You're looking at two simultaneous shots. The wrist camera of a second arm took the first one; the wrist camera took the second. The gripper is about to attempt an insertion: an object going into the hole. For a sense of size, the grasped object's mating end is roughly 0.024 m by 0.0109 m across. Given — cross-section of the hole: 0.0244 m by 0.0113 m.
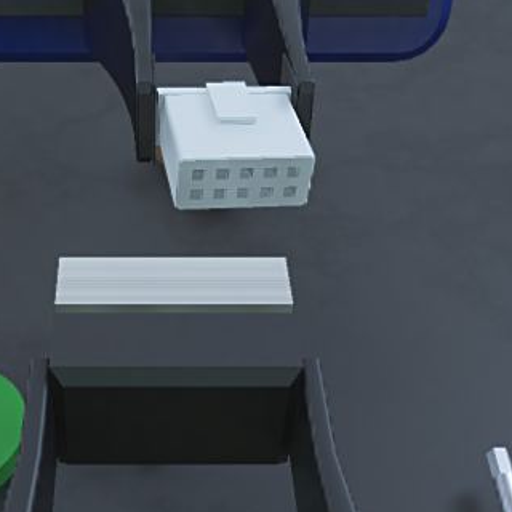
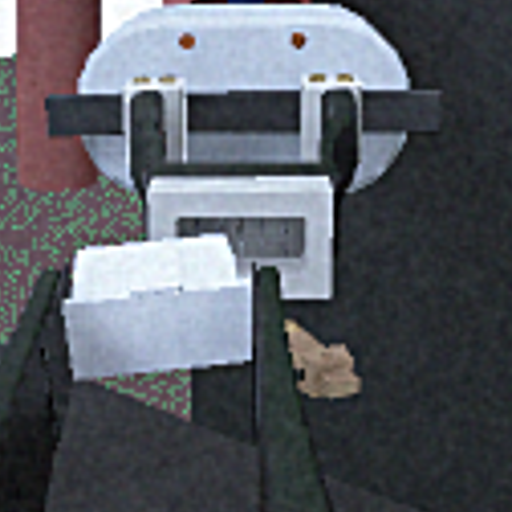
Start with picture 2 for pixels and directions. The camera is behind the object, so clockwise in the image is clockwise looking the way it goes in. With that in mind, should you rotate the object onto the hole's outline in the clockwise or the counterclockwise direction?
Rotate it in the clockwise direction.

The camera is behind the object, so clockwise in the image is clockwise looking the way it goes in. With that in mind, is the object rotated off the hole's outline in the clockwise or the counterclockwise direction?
It's rotated off in the counterclockwise direction.

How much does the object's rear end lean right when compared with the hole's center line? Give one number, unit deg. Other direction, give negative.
7

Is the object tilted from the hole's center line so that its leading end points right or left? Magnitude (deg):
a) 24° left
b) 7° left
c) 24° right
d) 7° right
b

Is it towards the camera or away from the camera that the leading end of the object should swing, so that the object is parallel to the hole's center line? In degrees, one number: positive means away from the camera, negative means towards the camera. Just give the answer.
-1

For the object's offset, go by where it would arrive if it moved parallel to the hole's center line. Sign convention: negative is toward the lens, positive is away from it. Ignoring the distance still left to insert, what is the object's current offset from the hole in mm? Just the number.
-2.7

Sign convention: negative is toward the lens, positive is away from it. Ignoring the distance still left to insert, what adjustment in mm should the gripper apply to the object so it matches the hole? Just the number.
2.7

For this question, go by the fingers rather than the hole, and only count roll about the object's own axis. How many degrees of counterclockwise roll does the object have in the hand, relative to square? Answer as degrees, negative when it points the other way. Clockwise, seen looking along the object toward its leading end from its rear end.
3
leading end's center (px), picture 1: [244, 183]
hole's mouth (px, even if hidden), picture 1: [171, 307]
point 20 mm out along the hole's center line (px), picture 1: [168, 227]
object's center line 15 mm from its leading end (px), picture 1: [228, 135]
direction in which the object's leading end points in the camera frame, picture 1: [0.12, 0.67, -0.73]
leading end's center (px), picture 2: [154, 273]
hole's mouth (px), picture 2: [240, 246]
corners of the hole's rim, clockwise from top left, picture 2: [173, 217], [306, 216], [306, 274], [175, 275]
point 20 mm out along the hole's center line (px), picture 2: [239, 286]
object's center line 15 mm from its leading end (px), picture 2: [158, 311]
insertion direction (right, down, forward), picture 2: [0.02, -0.32, 0.95]
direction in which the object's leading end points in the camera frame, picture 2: [-0.10, -0.32, 0.94]
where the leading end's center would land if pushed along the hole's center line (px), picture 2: [167, 222]
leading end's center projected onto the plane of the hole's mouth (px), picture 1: [258, 285]
